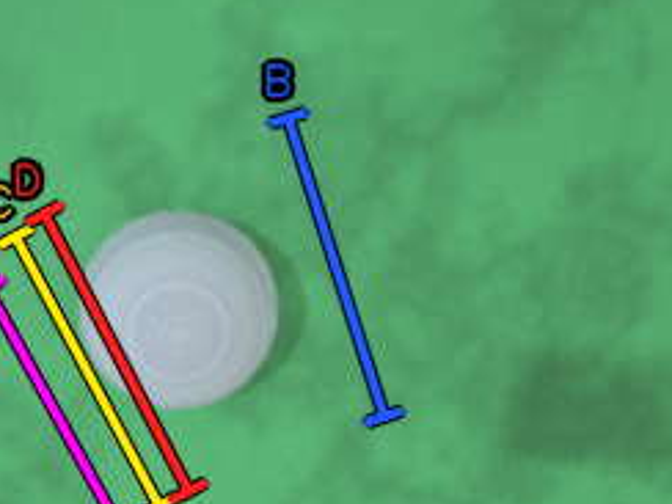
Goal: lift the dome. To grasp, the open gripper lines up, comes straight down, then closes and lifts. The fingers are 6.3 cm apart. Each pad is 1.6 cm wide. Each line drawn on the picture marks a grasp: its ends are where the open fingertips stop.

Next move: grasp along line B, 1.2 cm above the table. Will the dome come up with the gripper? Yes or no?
No
